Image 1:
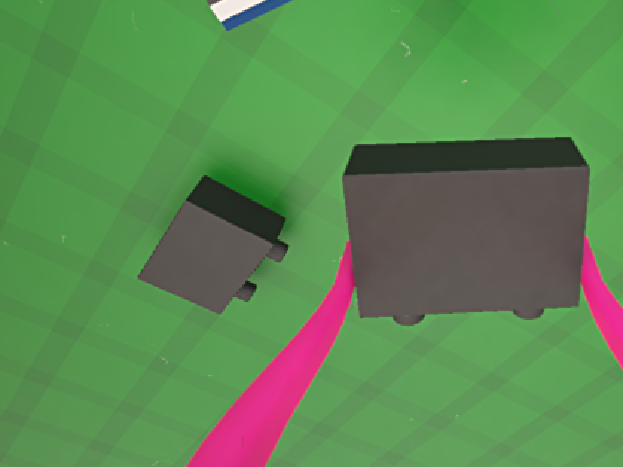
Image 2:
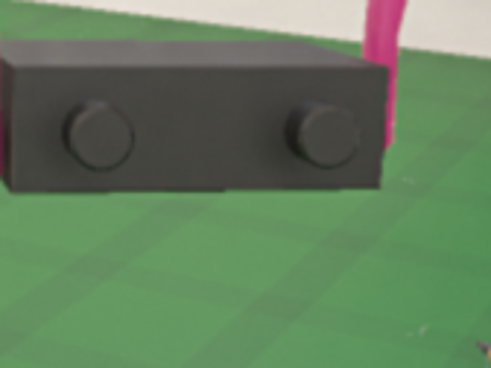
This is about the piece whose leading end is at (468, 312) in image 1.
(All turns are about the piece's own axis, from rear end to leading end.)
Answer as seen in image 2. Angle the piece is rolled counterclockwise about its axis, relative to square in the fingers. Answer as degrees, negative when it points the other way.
-3

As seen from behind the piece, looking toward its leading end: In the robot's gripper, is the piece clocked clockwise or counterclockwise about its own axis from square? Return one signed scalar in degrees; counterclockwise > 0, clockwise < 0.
3
